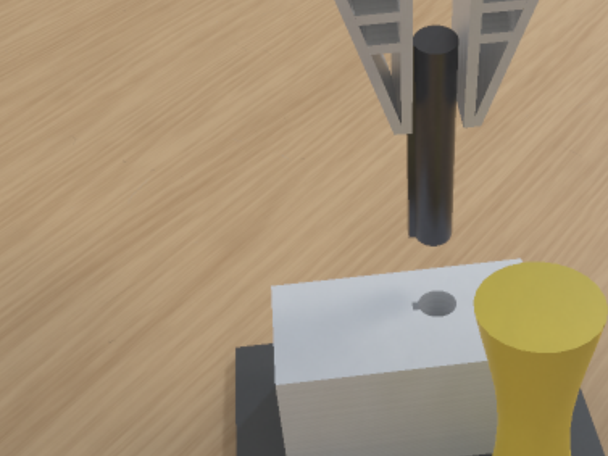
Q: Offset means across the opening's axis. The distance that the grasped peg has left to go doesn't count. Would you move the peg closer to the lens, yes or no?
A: Yes
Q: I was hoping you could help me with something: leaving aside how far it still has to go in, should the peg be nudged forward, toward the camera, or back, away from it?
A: forward
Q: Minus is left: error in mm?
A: -1 mm
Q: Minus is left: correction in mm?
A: 1 mm
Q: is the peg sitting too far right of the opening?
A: no
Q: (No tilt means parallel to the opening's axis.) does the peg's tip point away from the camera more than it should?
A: yes
